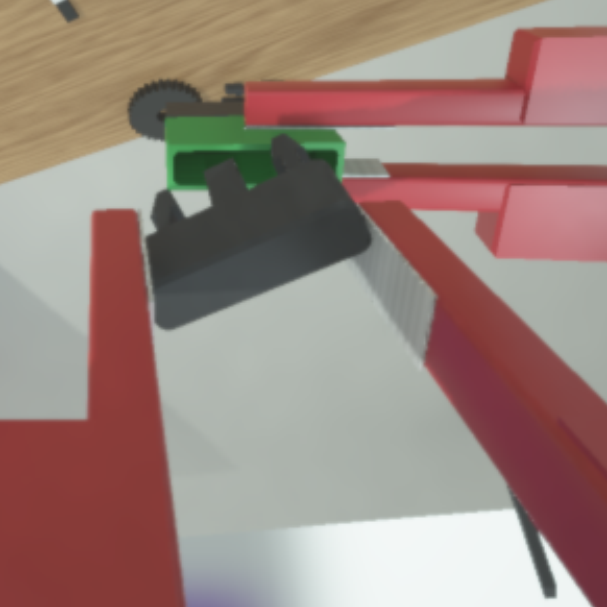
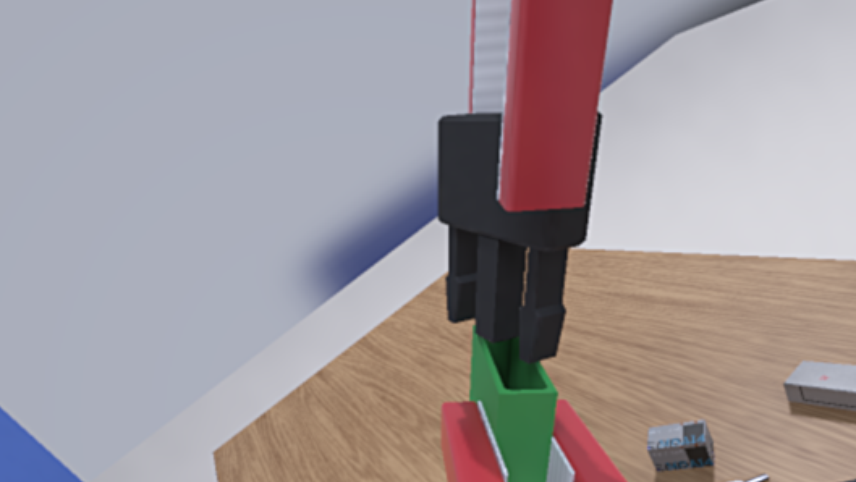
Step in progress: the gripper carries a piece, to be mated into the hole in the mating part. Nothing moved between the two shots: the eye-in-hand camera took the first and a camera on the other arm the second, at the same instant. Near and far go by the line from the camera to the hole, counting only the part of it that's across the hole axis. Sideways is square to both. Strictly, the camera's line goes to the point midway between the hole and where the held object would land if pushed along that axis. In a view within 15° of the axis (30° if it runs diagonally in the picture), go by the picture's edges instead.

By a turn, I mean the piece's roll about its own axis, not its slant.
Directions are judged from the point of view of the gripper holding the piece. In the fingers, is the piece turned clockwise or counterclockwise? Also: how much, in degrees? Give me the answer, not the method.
26.8° counterclockwise
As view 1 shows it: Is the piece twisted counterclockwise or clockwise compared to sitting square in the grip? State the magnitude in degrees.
26.8° counterclockwise
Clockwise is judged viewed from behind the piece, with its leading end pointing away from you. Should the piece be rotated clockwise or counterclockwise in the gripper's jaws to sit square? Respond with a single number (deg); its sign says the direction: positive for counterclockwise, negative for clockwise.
-26.8
